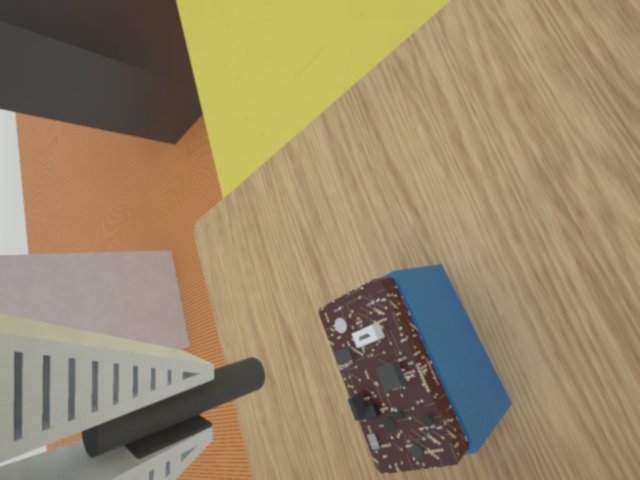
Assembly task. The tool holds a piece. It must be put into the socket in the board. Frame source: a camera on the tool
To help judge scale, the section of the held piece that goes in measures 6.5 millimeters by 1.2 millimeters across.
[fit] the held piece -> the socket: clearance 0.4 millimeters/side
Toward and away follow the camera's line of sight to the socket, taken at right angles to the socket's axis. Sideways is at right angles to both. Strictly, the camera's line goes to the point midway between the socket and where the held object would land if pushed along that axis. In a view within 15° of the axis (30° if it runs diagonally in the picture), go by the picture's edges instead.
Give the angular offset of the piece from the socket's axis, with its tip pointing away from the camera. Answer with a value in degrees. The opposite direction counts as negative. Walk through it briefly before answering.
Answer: If it were straight, the piece would be seen about 52° from end-on
It's seen about 52° from end-on
Its back end leans 52 - 52 = 0°
=> 0
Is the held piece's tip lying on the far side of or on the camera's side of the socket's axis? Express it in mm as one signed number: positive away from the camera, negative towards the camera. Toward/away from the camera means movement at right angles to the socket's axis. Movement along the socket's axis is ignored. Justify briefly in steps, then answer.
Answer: Tip at (265, 369), socket at (364, 336)
Gap along the axis ≈ 52.9 mm
Pushed straight in, it lands at (349, 338)
Its miss has a component of 13.9 px away from the camera
Scale that way ≈ 1.69 px/mm
Offset = 13.9 / 1.69 = 8.2 mm
=> 8.2
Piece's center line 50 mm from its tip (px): (119, 422)
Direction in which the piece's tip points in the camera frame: [0.65, 0.00, 0.76]
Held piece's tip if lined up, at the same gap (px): (280, 368)
